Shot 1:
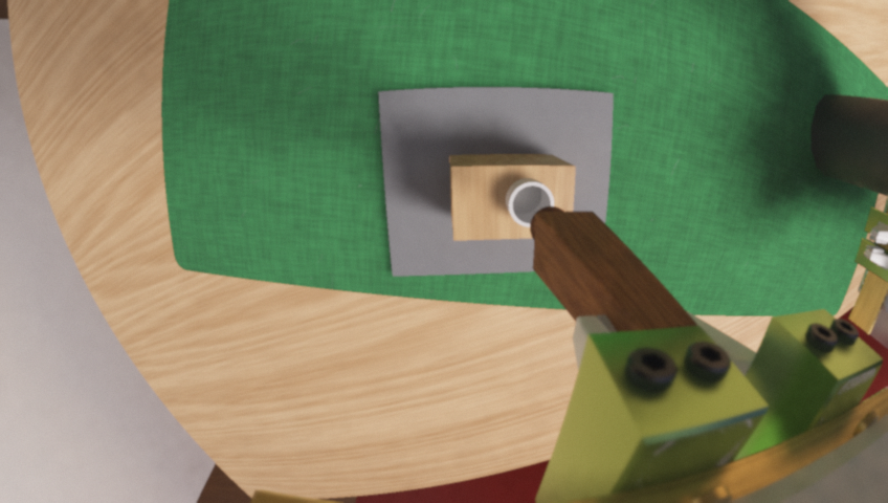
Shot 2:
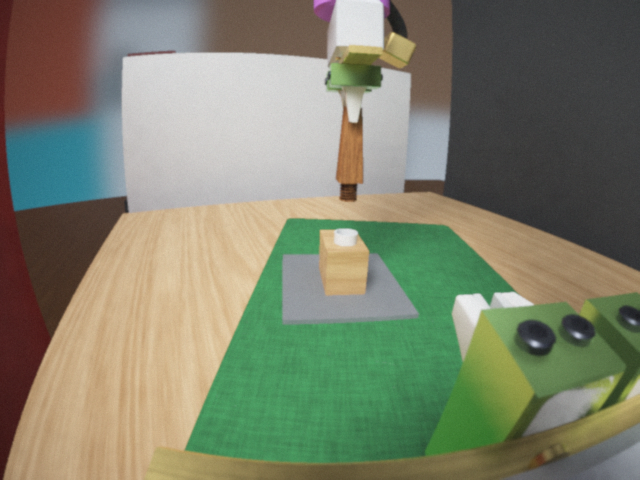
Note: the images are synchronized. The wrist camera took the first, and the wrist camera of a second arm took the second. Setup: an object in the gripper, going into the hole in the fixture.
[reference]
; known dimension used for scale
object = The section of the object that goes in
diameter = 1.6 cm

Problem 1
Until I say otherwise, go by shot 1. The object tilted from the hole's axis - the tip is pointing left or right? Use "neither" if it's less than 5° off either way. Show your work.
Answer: Tip at [549, 225]
50 mm back along its center line: [605, 288]
If it were straight, that would be at [599, 288]
The difference has a component of 6.5 px right
At about 3.5 px/mm, that's 6.5 / 3.5 = 1.9 mm
Its tail end leans asin(1.9 / 50) = 2° that way, so its tip points left
Answer: neither
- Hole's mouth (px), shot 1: [531, 204]
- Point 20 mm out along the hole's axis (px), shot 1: [543, 218]
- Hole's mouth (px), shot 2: [346, 232]
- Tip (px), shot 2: [347, 200]
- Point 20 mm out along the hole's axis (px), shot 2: [347, 210]
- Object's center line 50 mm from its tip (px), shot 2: [351, 141]
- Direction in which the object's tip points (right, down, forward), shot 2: [-0.03, 0.93, 0.37]
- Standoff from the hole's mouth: 29.2 mm
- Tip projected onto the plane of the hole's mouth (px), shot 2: [346, 232]
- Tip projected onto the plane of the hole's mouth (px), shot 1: [531, 205]
